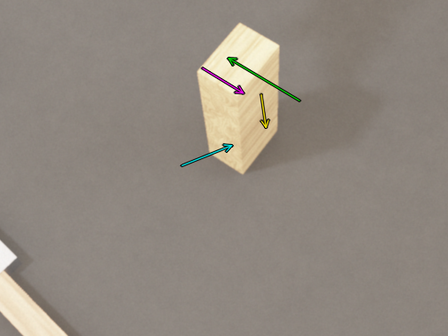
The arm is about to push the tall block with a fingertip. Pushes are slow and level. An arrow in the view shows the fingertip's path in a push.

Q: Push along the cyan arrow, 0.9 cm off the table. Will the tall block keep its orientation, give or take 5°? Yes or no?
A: Yes
